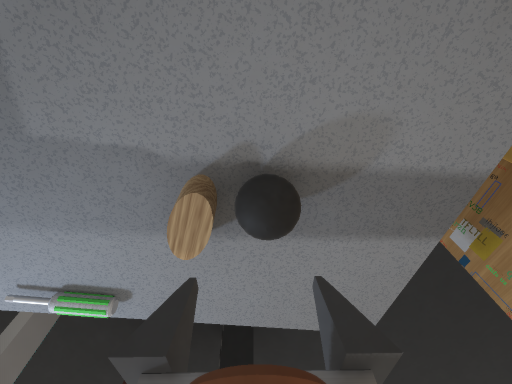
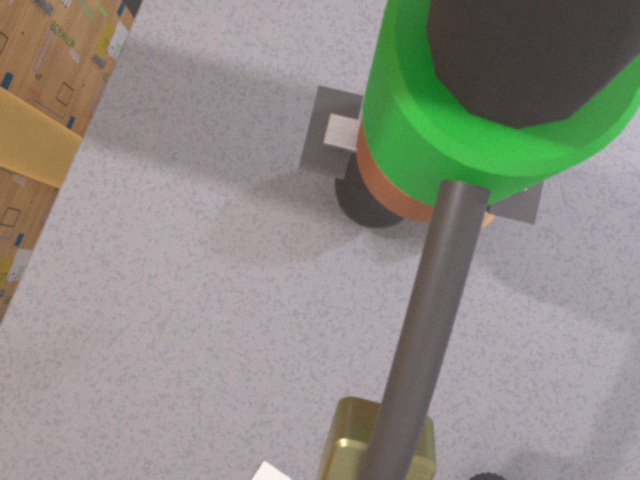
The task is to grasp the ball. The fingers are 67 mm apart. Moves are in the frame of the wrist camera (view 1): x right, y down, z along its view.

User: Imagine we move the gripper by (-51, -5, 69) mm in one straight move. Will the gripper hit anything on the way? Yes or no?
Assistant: No
